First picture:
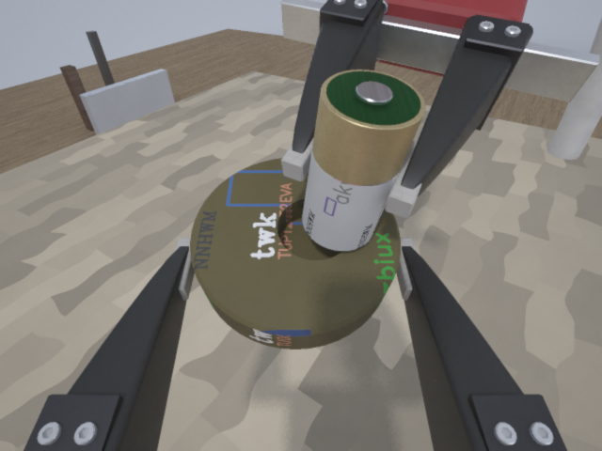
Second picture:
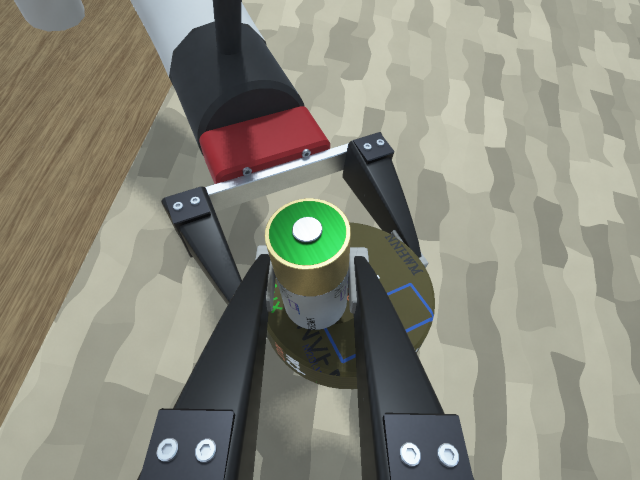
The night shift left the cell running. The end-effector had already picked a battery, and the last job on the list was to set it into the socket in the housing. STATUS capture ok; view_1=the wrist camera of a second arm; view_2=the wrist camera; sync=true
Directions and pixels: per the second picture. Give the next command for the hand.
Tilt the battery's rear end 2° right and 5° to the far side, pivoting on its tip. Shift the battery 7.0 mm right and 4.4 mm to the far side. Then guide it straight in.
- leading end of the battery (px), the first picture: (338, 221)
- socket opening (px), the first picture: (314, 227)
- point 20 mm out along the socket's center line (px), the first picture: (317, 191)
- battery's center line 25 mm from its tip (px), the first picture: (352, 170)
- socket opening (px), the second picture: (332, 294)
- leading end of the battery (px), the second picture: (315, 299)
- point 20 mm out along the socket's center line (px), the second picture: (333, 267)
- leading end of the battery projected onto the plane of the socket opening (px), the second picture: (315, 302)
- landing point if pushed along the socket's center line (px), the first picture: (337, 225)
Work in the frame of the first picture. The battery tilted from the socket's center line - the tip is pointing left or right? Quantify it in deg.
left, 4°
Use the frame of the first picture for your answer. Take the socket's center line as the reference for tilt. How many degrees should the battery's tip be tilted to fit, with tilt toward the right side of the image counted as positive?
4°
